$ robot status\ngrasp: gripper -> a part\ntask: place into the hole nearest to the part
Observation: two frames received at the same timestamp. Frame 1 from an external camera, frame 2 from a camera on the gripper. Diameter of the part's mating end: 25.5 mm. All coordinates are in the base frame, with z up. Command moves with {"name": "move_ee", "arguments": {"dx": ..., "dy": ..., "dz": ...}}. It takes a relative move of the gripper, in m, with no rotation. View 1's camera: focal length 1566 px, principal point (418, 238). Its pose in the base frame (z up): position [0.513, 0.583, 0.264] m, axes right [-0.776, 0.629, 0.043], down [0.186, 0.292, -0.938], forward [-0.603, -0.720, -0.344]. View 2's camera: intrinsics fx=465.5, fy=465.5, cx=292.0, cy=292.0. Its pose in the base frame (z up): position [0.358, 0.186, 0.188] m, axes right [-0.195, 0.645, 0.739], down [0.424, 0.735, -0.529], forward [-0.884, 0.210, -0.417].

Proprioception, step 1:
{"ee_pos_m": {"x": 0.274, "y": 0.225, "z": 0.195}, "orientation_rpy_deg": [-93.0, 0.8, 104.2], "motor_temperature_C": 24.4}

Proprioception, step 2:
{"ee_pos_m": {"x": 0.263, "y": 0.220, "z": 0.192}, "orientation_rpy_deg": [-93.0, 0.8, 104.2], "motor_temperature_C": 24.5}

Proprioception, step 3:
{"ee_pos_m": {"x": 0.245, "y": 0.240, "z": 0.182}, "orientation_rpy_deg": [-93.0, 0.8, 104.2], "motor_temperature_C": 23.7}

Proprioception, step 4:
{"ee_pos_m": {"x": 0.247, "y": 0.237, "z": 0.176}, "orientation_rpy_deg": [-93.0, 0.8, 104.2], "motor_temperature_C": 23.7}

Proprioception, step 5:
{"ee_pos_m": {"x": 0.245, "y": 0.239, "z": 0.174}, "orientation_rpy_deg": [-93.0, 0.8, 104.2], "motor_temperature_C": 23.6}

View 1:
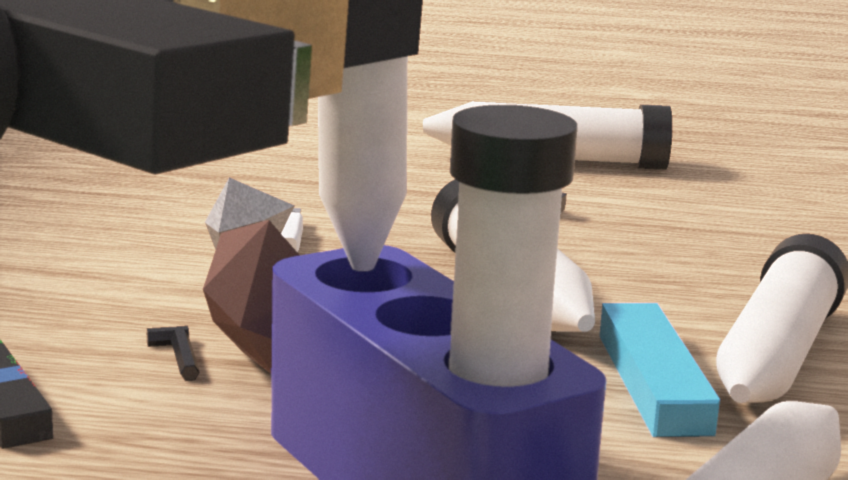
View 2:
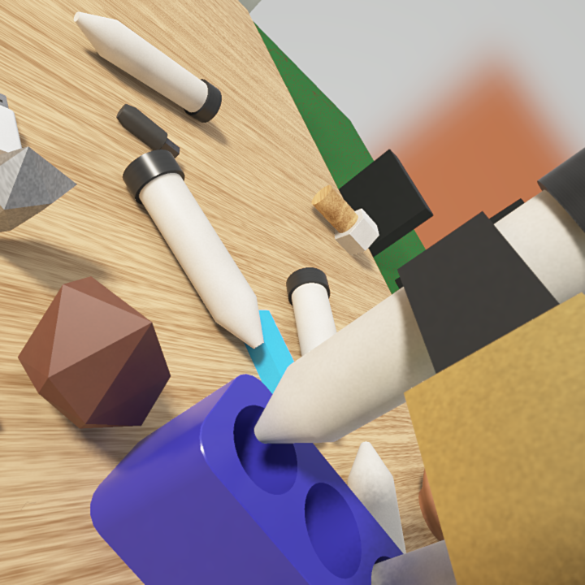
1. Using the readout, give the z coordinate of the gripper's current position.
0.174 m
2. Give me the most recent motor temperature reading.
23.6 C
